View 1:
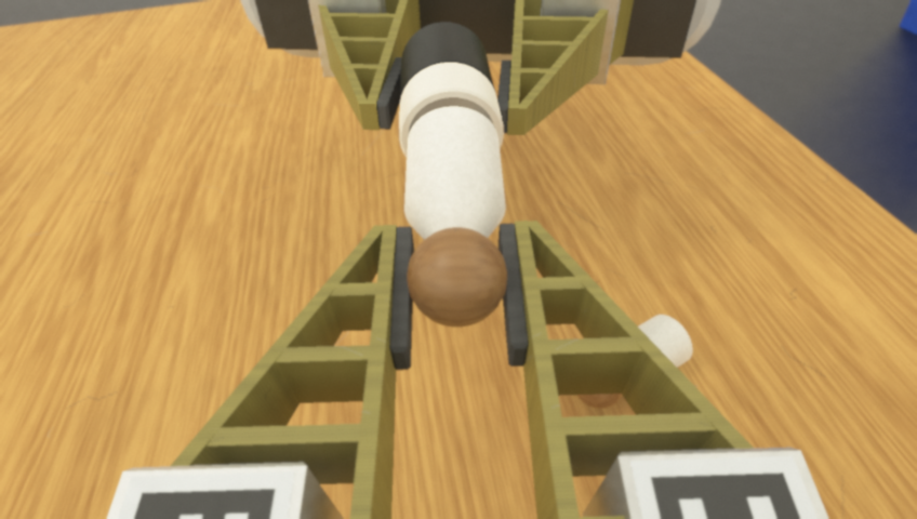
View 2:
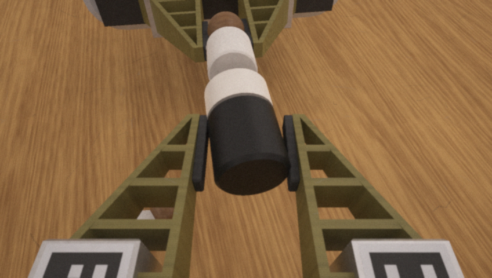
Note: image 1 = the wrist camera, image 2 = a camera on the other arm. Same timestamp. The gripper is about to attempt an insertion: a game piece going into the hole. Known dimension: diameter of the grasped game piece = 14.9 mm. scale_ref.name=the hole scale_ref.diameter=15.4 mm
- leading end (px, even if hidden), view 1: (453, 142)
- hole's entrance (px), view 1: (451, 137)
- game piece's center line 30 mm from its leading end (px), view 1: (457, 291)
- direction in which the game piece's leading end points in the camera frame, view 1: [-0.03, -0.78, 0.62]
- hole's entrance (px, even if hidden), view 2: (235, 92)
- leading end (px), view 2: (233, 73)
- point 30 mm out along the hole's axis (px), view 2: (223, 33)
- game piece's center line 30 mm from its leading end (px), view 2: (225, 28)
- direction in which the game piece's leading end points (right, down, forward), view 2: [0.12, 0.71, -0.70]
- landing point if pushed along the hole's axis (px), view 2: (235, 86)
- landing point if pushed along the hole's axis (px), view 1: (451, 125)
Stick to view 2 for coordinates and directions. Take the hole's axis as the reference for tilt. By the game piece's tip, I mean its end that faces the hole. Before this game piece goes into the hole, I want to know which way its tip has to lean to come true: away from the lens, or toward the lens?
Away from the lens
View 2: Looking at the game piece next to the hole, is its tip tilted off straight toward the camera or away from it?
Its tip is tilted off toward the camera.
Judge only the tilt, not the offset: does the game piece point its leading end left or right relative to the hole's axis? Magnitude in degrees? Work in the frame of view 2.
left, 1°
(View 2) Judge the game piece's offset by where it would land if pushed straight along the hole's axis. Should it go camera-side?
No.
